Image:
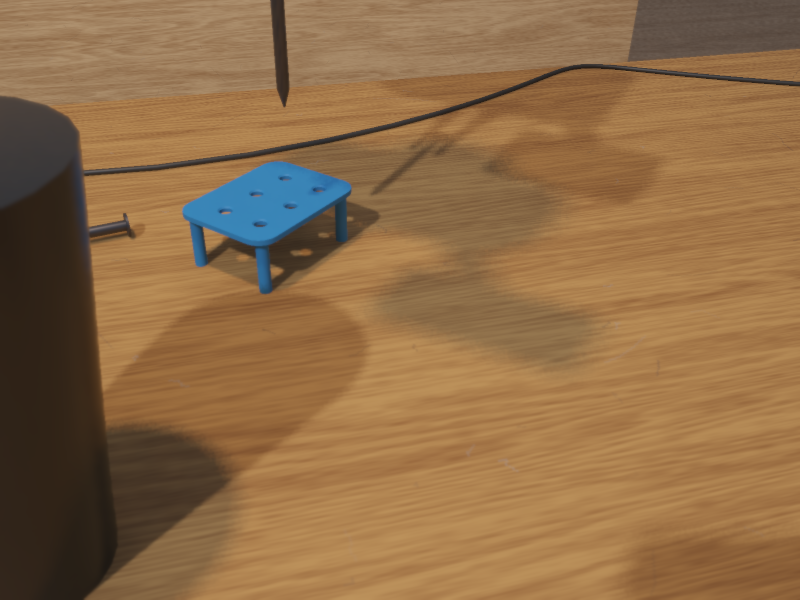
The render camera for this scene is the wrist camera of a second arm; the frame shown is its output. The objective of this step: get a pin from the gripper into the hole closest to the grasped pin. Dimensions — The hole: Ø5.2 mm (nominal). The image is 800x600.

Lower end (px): (284, 107)
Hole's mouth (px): (290, 205)
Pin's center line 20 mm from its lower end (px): (280, 52)
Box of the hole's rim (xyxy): [284, 202, 297, 208]
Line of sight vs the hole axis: 62.5 degrees
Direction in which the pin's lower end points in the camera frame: [-0.01, 0.83, 0.56]
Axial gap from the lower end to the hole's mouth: 4.0 cm
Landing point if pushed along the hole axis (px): (290, 205)
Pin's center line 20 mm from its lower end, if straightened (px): (280, 53)
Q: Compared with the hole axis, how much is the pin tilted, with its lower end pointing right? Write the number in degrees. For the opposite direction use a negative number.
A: 0.1
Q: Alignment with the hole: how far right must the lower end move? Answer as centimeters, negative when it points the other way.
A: 0.0
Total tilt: 0.2 degrees
